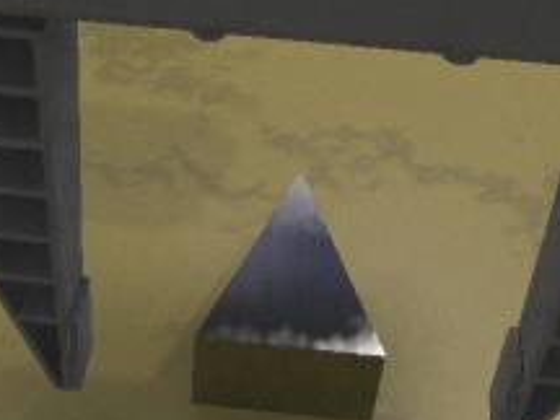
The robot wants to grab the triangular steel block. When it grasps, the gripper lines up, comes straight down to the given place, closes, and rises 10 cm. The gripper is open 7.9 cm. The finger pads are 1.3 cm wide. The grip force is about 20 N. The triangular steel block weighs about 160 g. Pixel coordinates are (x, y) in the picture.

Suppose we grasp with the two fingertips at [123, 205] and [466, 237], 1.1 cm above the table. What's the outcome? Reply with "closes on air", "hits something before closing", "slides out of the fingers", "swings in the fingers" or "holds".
holds
